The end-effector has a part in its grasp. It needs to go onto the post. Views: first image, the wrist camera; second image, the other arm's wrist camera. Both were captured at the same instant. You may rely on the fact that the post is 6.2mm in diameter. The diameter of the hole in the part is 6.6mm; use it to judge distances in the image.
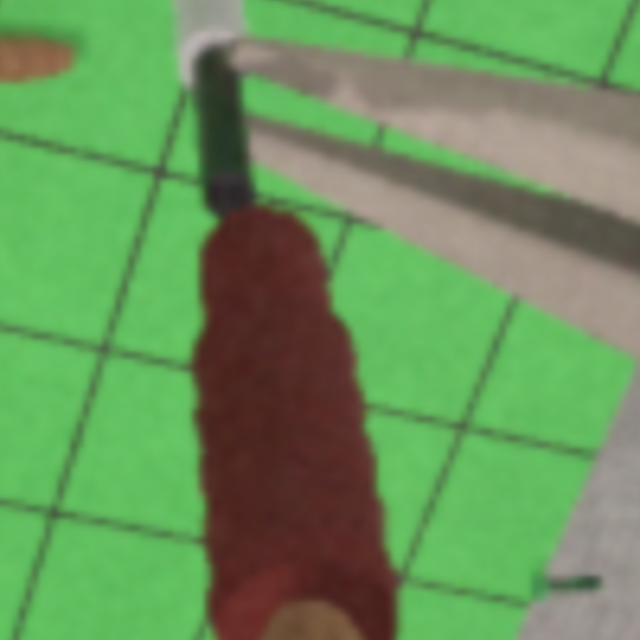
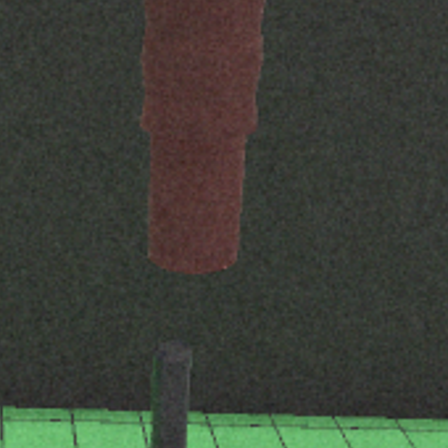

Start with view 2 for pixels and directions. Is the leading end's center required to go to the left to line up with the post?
Yes
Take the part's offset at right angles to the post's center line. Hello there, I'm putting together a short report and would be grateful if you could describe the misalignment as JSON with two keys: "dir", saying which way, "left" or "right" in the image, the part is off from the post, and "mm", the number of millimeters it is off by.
{"dir": "right", "mm": 2.6}
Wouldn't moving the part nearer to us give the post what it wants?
No
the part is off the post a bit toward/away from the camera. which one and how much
toward, 1.3 mm
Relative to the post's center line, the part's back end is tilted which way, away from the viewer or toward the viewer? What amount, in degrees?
0 degrees
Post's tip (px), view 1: (229, 200)
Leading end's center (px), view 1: (260, 260)
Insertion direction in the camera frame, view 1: [-0.06, -0.58, 0.82]
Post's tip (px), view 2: (171, 347)
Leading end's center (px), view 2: (192, 257)
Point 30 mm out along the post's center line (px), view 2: (178, 162)
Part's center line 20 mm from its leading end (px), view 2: (198, 121)
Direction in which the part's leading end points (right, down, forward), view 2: [0.01, 0.87, 0.50]
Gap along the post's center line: 16.1 mm
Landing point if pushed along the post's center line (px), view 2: (188, 352)
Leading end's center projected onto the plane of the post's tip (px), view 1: (251, 186)
